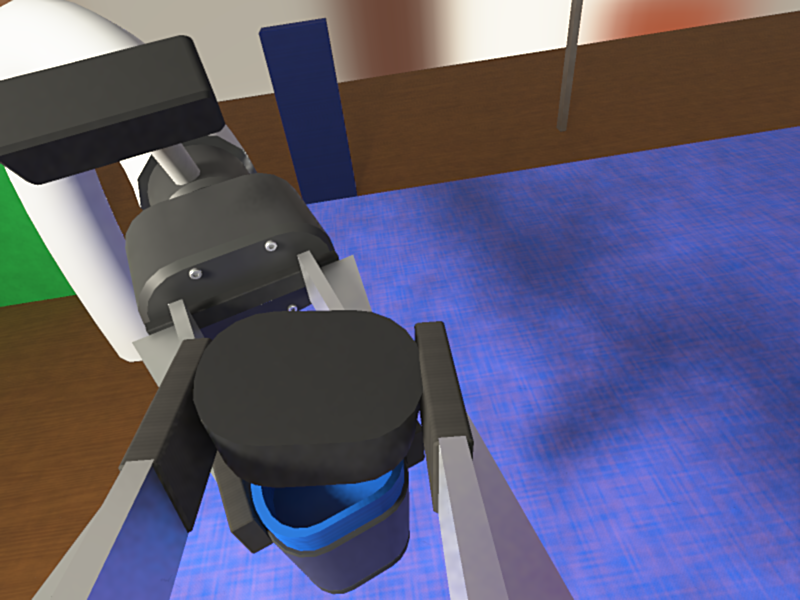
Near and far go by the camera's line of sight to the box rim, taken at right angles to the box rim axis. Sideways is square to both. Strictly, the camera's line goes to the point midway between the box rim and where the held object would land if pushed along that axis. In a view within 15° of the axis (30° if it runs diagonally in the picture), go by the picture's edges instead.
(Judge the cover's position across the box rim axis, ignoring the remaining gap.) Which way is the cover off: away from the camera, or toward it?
away

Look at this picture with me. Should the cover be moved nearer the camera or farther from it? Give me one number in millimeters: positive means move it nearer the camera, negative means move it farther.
+3 mm

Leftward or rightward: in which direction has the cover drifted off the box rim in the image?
Rightward

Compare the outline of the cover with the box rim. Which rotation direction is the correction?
Counterclockwise

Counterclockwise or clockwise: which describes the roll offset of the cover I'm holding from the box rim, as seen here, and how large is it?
Clockwise, 24°.

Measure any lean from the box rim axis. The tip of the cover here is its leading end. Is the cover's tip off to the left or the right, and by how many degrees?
The left, 5°
